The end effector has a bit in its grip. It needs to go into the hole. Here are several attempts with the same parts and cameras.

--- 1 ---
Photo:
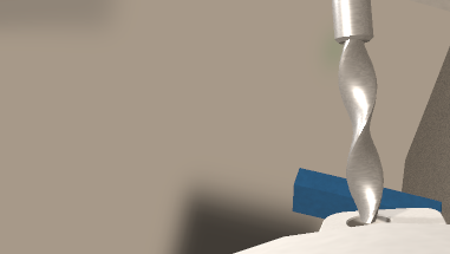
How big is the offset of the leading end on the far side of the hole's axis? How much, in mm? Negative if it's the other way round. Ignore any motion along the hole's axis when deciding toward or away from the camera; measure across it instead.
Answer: -0.1
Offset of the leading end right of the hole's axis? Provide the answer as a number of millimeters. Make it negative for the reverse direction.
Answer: -0.3
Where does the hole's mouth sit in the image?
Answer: (369, 221)
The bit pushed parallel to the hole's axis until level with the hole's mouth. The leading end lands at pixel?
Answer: (368, 221)

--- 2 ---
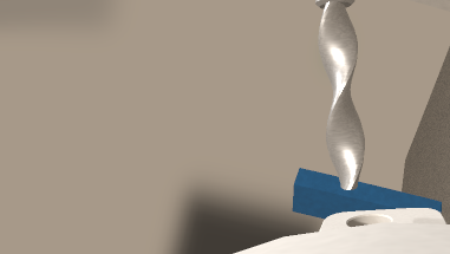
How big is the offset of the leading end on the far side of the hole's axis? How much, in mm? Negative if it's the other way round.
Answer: -2.0
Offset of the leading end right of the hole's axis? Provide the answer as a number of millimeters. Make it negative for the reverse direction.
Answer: -4.5
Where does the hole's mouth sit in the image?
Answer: (369, 221)
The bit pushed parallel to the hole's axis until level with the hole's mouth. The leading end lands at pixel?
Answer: (352, 224)
